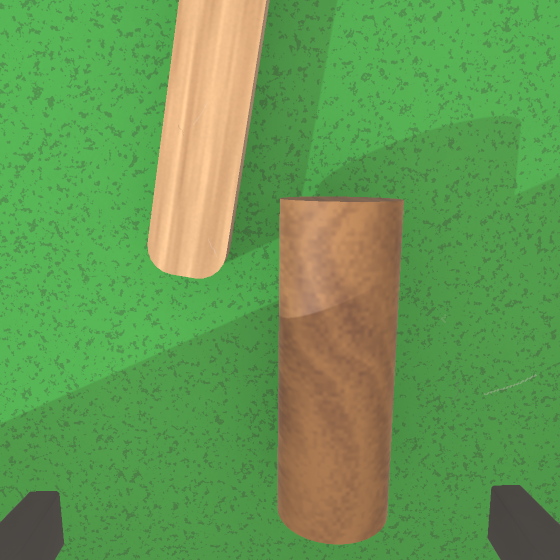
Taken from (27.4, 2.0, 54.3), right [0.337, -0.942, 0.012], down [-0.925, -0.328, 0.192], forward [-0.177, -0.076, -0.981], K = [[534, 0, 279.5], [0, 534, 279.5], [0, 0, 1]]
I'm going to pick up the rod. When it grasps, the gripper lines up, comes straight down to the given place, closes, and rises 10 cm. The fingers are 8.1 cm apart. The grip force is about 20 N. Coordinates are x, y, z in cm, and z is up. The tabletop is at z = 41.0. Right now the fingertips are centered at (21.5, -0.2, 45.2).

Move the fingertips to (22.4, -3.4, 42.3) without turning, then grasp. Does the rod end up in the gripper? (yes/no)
yes

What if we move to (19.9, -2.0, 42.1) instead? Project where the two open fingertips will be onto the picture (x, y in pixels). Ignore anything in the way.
(161, 513) and (478, 509)

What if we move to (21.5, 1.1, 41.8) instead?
(64, 416) and (387, 413)
